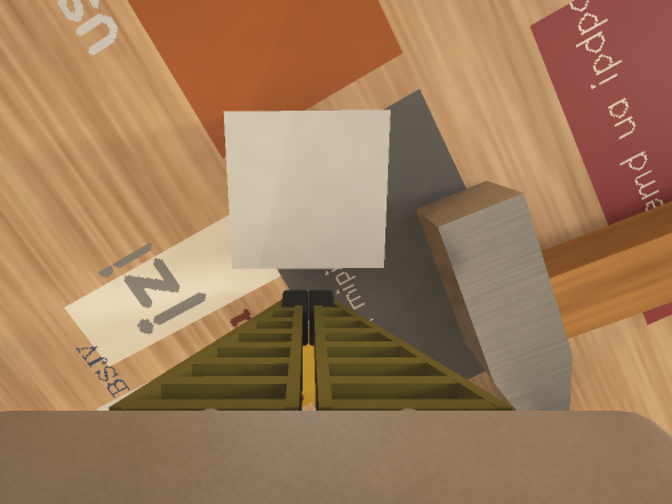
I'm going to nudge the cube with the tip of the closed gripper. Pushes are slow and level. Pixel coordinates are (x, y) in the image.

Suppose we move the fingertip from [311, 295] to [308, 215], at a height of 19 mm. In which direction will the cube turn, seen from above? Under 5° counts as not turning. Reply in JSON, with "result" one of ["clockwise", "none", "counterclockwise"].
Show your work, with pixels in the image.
In the image, it goes mostly up.
The center of mass is at [307, 182].
The push's line passes through the center of mass.
Pushing up, through the center of mass, slides it with almost no turn.
Answer: {"result": "none"}
